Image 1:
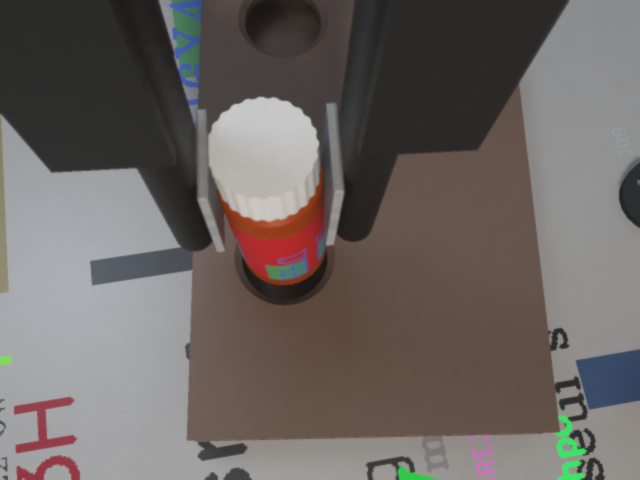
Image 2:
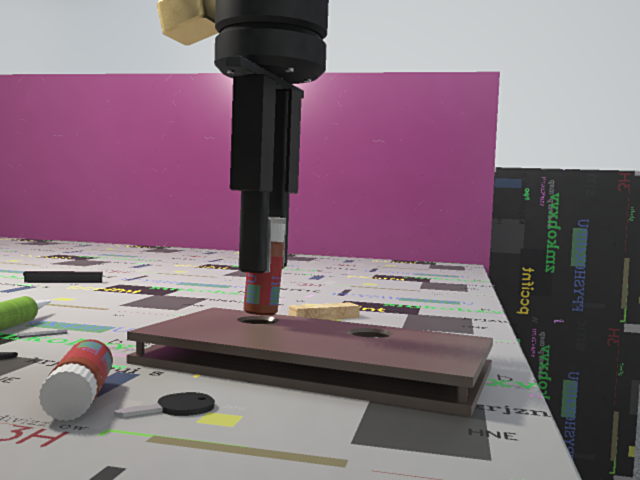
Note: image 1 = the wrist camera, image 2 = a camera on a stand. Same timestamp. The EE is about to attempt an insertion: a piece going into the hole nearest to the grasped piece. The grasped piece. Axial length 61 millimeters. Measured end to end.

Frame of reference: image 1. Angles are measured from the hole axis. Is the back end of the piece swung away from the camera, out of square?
Yes
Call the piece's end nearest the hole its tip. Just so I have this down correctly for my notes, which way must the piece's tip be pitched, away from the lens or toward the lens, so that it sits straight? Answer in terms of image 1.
Away
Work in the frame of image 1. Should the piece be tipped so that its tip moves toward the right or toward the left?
Its tip should move toward the left.
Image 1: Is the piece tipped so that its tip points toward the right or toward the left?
Its tip points toward the right.
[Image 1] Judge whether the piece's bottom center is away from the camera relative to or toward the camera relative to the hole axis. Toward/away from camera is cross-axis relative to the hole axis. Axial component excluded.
Away
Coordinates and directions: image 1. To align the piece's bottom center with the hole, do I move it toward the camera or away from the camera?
Toward
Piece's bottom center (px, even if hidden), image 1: [284, 246]
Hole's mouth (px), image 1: [284, 255]
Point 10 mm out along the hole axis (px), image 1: [284, 245]
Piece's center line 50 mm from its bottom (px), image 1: [267, 170]
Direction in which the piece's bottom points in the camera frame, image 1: [0.02, 0.33, 0.94]
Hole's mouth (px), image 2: [258, 319]
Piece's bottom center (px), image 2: [260, 313]
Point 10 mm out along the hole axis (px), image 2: [258, 305]
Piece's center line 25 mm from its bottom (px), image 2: [263, 275]
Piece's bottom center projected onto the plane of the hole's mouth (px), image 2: [260, 320]
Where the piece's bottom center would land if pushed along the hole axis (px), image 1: [284, 251]
